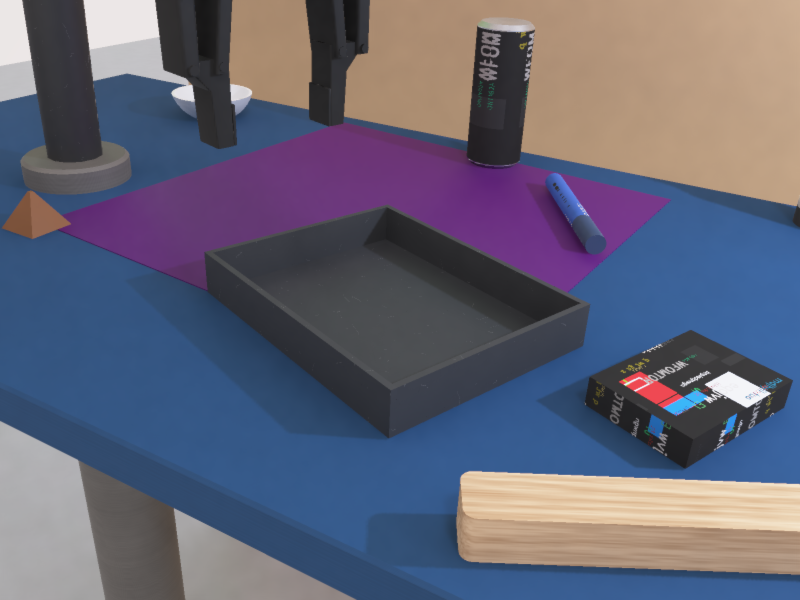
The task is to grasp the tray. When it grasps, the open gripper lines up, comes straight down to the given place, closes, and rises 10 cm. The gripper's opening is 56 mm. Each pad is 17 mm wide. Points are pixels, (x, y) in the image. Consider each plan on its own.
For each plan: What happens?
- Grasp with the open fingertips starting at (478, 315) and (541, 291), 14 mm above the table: It's held firmly, and lifts cleanly.
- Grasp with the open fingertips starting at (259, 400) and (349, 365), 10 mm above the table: It's held firmly, and lifts cleanly.
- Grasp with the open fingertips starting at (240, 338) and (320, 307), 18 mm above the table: It's held firmly, and lifts cleanly.
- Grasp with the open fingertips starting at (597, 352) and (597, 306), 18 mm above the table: A finger catches its edge, and pushes it aside.
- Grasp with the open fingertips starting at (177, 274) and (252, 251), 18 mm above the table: A finger hits the tray on the way in.
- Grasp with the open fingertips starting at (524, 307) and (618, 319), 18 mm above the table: It's held firmly, and lifts cleanly.
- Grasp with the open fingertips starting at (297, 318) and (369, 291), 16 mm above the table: A finger hits the tray on the way in.
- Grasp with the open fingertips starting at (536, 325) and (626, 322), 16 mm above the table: It's held firmly, and lifts cleanly.
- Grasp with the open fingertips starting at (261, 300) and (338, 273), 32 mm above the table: The fingers miss it, and close on air.
